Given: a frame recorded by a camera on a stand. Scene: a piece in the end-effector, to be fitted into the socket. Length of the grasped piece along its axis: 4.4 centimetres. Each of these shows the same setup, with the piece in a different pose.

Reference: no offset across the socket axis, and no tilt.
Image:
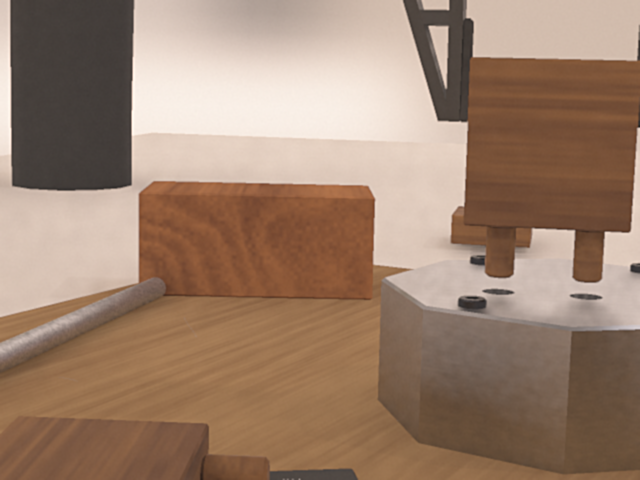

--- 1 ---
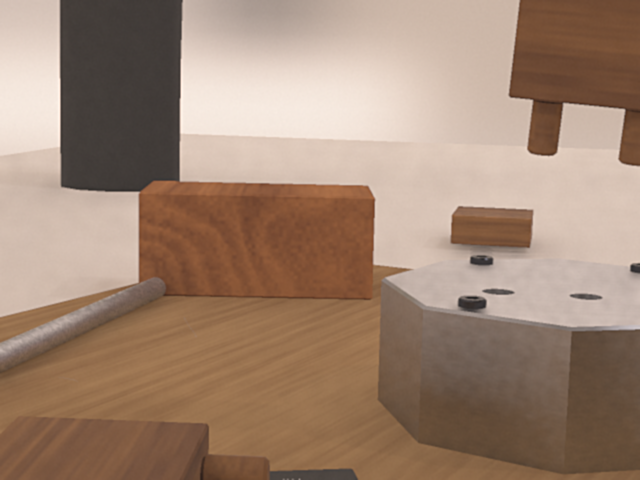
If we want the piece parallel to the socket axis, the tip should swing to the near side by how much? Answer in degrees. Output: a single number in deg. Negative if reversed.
+3.9

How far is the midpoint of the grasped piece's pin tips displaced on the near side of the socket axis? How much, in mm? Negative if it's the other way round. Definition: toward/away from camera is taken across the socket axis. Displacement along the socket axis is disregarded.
+4.3
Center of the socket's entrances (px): [542, 294]

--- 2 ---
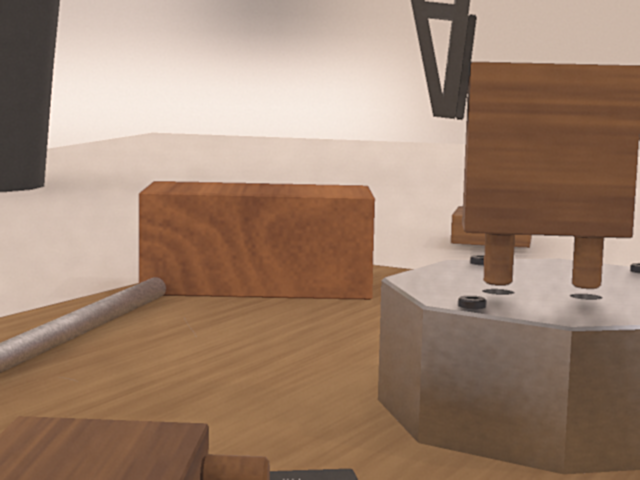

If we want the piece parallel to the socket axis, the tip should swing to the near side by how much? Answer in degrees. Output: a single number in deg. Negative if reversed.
0.0

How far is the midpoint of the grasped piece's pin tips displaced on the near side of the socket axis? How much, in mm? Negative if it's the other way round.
+2.9

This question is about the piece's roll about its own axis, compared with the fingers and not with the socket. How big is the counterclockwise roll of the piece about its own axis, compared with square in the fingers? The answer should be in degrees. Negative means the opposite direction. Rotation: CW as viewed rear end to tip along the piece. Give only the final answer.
0.0
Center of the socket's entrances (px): [542, 294]

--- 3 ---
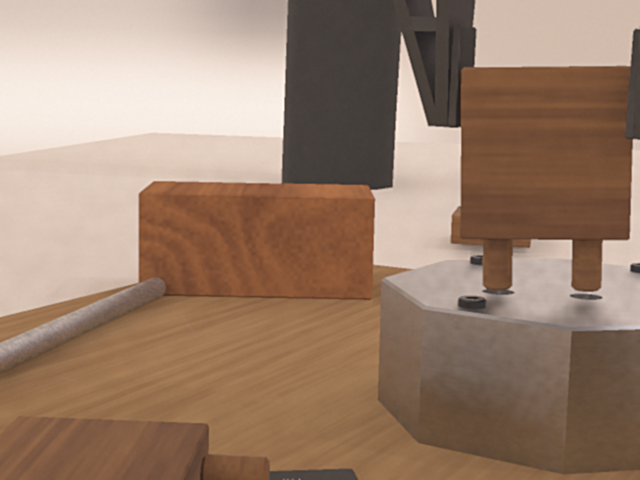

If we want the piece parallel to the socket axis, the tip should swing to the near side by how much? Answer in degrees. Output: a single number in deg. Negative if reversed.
+0.7

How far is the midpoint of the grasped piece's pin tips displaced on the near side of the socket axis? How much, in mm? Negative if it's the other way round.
+3.2

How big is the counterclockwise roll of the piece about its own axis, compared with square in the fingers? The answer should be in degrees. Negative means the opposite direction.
+21.6
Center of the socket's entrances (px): [542, 294]

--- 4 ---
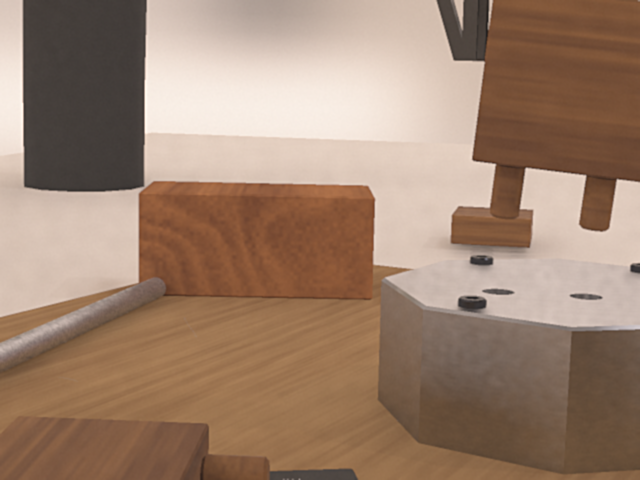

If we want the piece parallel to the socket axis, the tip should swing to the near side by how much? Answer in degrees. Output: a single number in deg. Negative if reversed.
+1.7

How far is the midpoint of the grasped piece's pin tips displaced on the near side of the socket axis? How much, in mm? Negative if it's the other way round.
+5.4

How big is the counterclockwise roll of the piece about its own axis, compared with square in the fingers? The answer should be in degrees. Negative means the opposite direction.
-0.1
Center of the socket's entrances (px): [542, 294]
